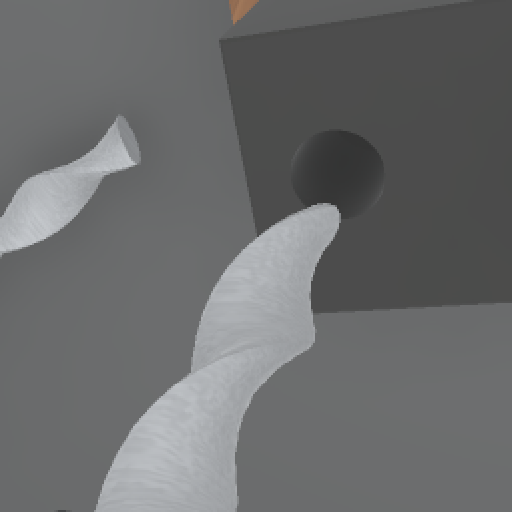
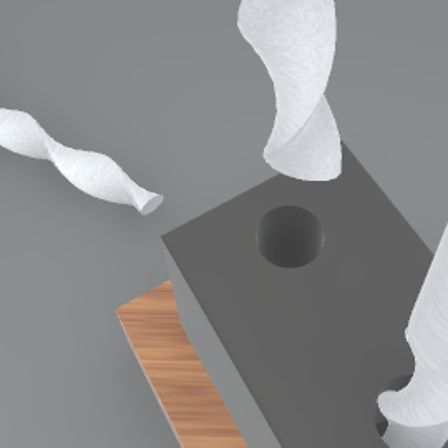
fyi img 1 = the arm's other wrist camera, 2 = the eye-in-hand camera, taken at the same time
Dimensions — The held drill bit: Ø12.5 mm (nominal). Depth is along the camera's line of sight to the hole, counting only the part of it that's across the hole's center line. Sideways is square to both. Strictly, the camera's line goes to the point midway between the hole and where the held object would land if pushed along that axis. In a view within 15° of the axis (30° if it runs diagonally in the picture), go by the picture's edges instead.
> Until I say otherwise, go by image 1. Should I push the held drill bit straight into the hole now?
Not yet. Swing the held drill bit's rear end 6° toward the camera, pivoting on its leading end. Move the held drill bit 1.5 mm away from the camera. Then guide it straight in.
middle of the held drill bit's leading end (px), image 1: [302, 238]
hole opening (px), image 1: [337, 175]
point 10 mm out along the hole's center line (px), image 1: [322, 201]
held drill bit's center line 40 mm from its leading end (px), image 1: [205, 428]
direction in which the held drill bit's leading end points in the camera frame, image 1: [0.40, -0.49, 0.78]
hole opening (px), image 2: [289, 236]
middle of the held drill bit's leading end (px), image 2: [303, 164]
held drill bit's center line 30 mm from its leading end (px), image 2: [289, 45]
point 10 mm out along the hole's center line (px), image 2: [291, 210]
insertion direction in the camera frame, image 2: [0.00, 0.61, 0.79]
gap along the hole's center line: 26.0 mm
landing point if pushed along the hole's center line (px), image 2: [297, 237]
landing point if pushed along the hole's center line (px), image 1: [343, 166]

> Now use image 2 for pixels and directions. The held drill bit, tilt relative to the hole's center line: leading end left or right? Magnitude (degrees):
right, 6°

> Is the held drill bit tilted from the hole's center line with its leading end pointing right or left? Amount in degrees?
right, 6°

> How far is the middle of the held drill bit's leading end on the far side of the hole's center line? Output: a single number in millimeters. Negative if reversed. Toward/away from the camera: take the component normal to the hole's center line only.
-0.1
